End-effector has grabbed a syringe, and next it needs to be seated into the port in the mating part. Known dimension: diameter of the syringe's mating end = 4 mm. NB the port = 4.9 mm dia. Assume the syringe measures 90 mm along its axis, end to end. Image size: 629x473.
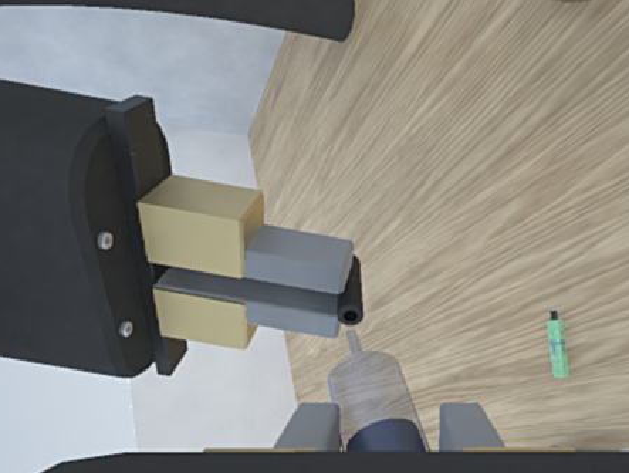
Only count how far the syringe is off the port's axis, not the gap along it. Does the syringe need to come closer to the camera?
No.

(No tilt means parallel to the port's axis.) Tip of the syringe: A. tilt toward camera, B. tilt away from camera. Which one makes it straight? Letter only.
B

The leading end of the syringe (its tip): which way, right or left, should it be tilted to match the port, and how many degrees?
Right, 11°

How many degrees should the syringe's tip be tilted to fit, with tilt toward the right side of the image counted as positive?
11°
